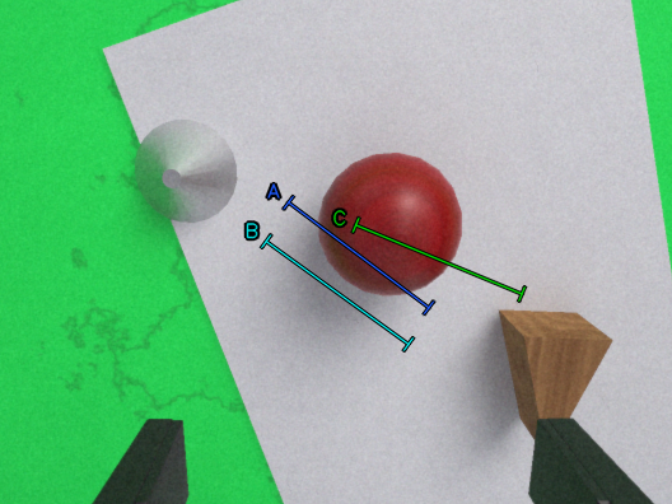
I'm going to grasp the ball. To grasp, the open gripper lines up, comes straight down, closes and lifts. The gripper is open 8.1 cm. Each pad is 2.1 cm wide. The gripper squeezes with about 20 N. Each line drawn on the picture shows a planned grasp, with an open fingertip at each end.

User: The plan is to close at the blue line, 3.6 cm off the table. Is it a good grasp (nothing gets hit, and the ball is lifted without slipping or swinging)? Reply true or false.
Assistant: true
